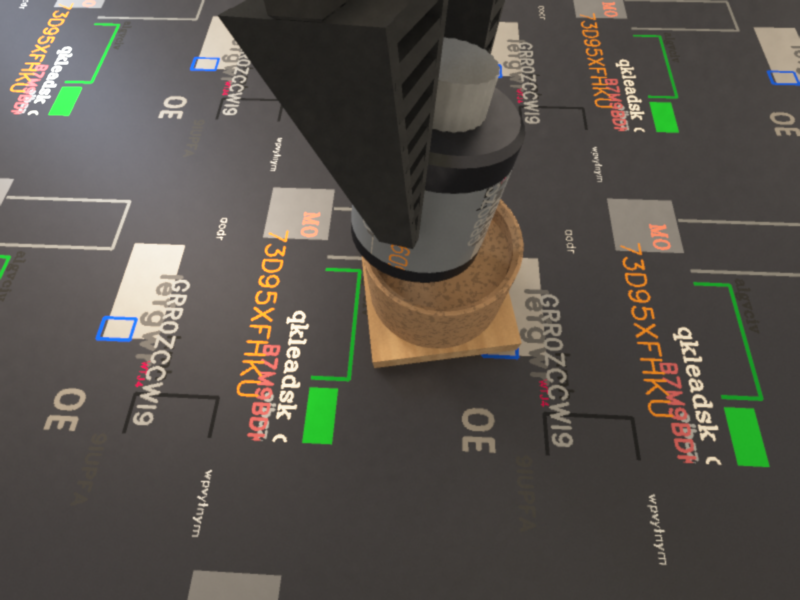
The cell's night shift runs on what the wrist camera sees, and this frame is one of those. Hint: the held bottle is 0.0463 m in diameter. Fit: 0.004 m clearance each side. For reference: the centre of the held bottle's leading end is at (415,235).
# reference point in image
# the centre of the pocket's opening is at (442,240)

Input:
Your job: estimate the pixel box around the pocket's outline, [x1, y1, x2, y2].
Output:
[370, 182, 513, 306]
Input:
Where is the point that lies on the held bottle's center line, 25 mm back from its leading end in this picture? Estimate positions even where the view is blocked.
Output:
(427,179)
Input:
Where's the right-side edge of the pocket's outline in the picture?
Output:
(514,246)
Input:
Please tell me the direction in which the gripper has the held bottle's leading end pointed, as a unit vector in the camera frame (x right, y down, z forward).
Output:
[-0.13, 0.57, 0.81]
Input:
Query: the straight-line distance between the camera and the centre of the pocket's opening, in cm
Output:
16.2 cm
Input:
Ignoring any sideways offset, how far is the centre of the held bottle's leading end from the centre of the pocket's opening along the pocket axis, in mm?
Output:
7 mm
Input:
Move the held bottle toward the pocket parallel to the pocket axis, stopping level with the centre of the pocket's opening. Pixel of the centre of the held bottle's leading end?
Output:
(414,246)
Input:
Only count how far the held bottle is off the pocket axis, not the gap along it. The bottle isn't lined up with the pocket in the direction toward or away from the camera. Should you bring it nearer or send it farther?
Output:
Farther
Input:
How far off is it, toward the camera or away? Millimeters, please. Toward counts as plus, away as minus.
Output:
+3 mm
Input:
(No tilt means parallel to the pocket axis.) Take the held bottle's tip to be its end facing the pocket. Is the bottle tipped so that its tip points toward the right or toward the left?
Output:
Its tip points toward the left.
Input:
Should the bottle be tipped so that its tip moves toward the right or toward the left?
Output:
Its tip should move toward the right.
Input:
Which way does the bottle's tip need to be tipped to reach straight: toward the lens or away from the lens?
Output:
Away from the lens, by 13°.
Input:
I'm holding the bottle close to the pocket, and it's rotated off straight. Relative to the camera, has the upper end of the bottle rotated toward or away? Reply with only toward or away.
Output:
away
